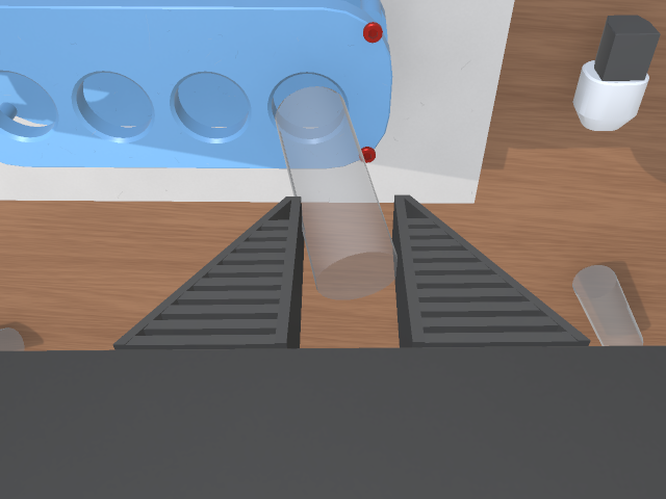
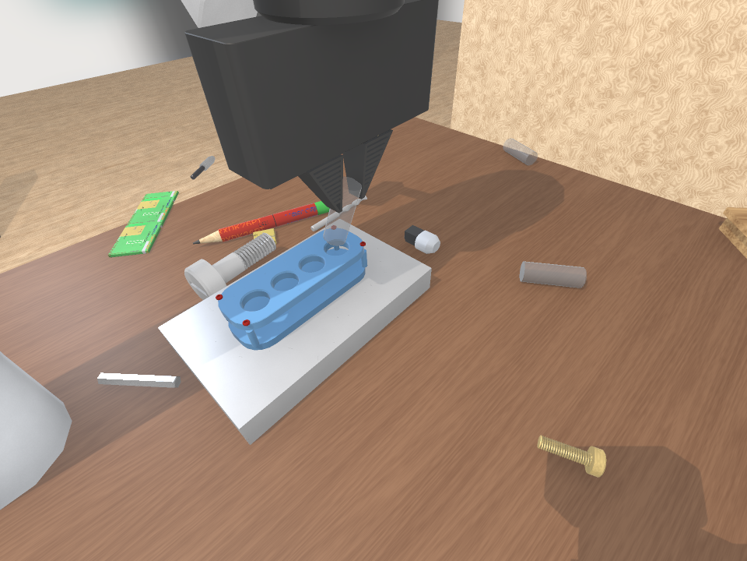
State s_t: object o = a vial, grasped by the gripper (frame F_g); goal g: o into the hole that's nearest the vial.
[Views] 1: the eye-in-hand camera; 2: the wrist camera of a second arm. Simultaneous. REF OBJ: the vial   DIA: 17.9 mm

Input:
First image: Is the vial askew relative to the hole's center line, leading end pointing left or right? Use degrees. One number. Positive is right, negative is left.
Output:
-14.5

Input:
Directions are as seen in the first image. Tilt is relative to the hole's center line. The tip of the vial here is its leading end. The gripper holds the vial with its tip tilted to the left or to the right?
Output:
The tip is tilted to the left.

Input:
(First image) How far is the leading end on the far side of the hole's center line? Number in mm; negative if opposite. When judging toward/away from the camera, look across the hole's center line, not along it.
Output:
-2.9

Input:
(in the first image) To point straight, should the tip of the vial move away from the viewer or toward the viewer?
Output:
away

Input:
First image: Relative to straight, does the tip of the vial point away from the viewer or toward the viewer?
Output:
toward

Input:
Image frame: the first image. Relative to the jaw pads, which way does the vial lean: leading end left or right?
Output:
Left
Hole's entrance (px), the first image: x=308, y=109
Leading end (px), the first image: x=310, y=112
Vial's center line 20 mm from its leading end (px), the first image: x=327, y=171
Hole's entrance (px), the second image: x=336, y=247
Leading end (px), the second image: x=334, y=239
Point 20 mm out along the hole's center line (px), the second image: x=333, y=226
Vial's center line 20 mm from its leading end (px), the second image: x=339, y=218
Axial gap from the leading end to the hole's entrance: 6.1 mm
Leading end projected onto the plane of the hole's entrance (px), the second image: x=335, y=245
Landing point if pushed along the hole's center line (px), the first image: x=311, y=99

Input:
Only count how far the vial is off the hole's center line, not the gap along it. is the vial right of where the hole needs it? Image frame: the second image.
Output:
no

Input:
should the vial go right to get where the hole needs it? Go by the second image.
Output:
yes

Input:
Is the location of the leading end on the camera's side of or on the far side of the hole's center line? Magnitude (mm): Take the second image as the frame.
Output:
2.7 mm to the far side

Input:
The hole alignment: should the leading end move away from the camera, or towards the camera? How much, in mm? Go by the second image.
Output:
2.7 mm towards
